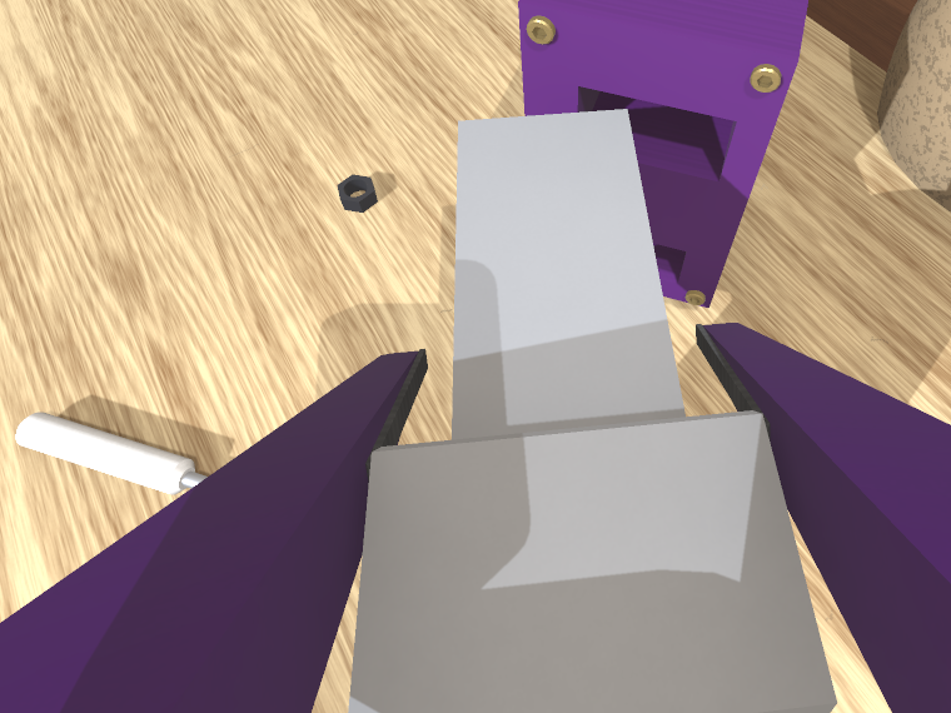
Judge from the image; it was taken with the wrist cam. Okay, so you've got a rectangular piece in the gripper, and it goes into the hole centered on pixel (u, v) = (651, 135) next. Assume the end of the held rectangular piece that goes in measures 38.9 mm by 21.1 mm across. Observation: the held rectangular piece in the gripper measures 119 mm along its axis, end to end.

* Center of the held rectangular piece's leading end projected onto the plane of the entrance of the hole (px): (562, 106)
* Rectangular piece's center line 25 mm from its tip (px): (552, 224)
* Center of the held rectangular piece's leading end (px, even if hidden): (545, 144)
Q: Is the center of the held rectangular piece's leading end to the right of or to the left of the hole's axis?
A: Left
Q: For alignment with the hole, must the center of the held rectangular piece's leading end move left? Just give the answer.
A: No
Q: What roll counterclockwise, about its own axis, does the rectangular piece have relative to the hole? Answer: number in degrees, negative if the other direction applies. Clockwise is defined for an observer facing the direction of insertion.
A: 2.5
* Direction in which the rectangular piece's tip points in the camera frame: [-0.10, -0.82, 0.57]
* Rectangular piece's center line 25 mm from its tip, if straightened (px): (510, 221)
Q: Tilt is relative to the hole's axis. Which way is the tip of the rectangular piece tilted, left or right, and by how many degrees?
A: Left, 20.9 degrees
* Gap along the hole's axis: 14.0 mm
